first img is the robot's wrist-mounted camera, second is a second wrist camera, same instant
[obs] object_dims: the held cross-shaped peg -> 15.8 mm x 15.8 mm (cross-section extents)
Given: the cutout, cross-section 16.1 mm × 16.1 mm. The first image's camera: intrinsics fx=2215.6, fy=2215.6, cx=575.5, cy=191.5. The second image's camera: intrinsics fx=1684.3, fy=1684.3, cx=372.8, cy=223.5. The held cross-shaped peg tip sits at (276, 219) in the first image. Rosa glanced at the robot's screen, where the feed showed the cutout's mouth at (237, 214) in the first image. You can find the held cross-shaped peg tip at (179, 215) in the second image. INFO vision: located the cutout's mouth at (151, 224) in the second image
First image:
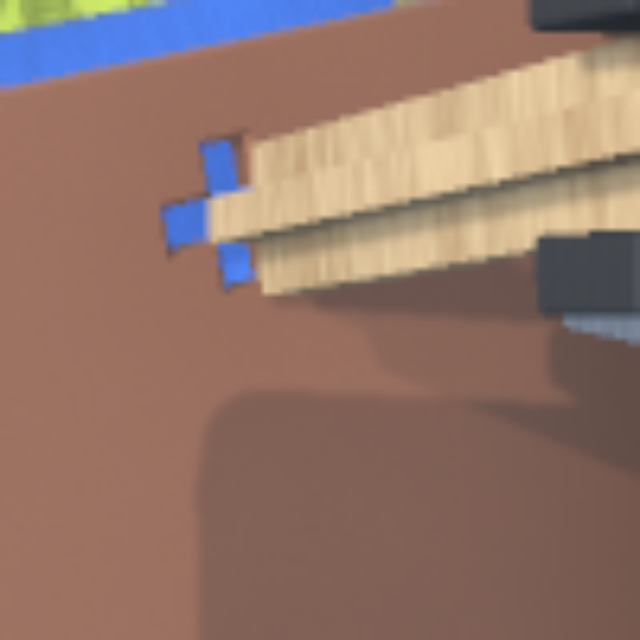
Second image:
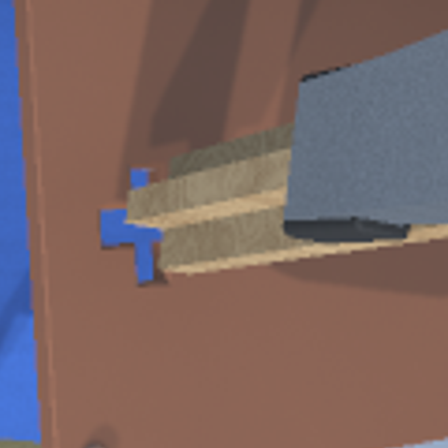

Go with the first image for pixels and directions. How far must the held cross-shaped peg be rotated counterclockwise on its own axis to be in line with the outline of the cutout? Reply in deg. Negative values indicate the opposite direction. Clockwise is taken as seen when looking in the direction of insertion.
12
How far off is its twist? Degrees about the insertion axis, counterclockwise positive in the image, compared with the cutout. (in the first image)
-12
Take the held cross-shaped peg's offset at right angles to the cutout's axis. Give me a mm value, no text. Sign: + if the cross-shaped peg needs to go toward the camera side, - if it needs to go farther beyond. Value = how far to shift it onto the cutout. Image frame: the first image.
1
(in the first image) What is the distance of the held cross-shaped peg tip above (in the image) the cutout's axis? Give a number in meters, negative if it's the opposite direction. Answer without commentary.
0.000
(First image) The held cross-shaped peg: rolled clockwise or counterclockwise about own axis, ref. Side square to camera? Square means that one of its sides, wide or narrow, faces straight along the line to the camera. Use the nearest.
Clockwise
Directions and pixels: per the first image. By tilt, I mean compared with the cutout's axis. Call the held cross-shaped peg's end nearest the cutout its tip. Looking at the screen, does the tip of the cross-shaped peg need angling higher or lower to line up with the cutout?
Higher
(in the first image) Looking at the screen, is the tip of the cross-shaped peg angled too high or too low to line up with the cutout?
Too low
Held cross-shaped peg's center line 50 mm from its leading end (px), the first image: (557, 156)
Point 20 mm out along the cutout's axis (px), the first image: (331, 234)
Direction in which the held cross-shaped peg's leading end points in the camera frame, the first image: [-0.60, 0.12, 0.79]
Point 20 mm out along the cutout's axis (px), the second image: (238, 218)
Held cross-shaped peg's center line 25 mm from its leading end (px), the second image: (261, 198)
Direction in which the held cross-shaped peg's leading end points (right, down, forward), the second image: [-0.51, 0.08, 0.85]
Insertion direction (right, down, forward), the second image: [-0.68, 0.04, 0.73]
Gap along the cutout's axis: 0.007 m
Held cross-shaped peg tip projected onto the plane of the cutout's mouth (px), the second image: (151, 217)
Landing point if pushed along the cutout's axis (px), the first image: (245, 213)
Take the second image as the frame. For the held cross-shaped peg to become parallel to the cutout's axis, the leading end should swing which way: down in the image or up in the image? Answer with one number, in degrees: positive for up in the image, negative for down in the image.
3
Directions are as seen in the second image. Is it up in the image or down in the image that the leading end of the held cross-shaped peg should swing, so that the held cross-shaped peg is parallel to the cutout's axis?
Up
